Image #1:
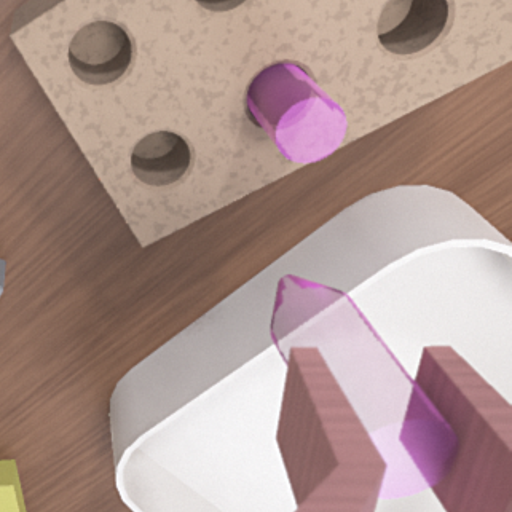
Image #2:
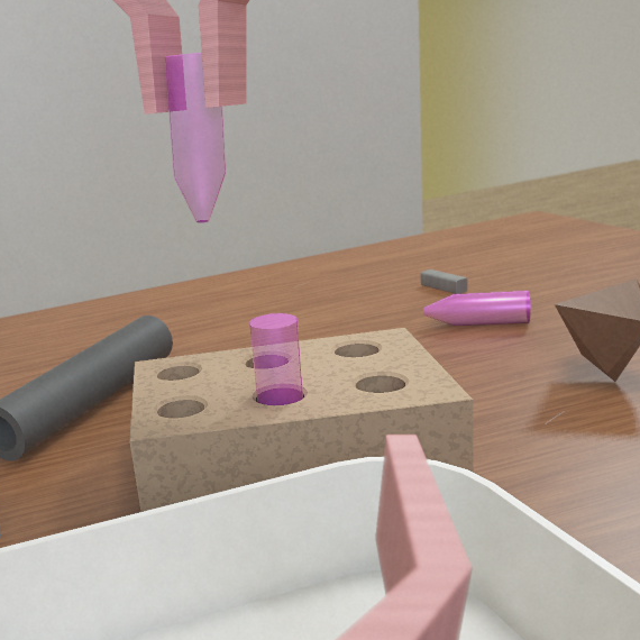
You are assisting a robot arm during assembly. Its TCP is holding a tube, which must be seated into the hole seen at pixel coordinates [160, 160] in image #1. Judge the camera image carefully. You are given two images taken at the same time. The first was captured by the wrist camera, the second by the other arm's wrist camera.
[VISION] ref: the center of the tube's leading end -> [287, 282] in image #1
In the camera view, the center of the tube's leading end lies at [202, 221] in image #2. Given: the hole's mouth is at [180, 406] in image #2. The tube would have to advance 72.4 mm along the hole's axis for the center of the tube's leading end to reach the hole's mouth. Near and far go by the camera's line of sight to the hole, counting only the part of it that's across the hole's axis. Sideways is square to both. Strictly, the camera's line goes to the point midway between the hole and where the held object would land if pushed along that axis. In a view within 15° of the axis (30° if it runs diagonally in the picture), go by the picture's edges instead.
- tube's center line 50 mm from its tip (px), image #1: [389, 441]
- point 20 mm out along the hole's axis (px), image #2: [174, 358]
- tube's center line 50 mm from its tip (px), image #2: [193, 68]
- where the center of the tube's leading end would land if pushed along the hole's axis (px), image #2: [224, 411]
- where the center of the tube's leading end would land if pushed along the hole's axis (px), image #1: [222, 159]
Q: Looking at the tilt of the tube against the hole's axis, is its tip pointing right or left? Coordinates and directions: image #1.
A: left
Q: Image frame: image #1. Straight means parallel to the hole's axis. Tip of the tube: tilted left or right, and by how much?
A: Left by 3.0°
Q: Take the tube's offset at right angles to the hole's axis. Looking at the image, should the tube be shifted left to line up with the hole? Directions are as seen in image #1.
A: Yes
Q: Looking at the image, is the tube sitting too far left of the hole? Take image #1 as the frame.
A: No
